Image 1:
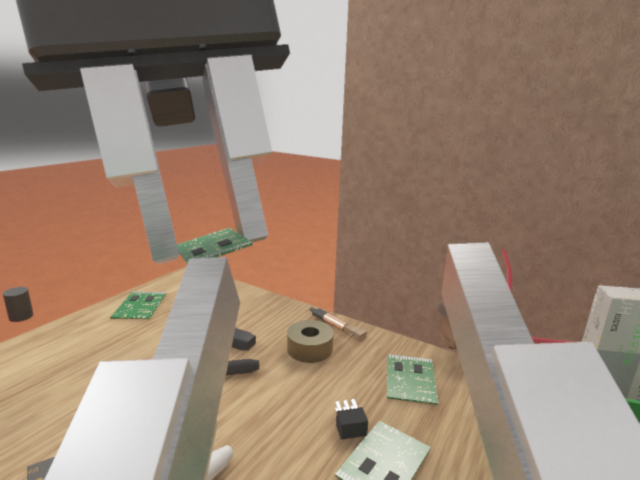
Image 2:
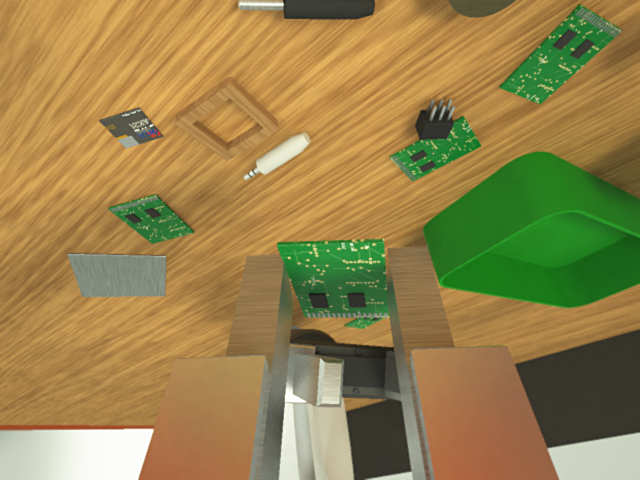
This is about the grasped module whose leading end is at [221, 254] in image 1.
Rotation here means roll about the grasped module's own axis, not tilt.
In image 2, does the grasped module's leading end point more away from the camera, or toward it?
Away
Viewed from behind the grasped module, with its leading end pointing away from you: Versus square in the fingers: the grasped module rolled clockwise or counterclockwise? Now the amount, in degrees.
Clockwise, 5°
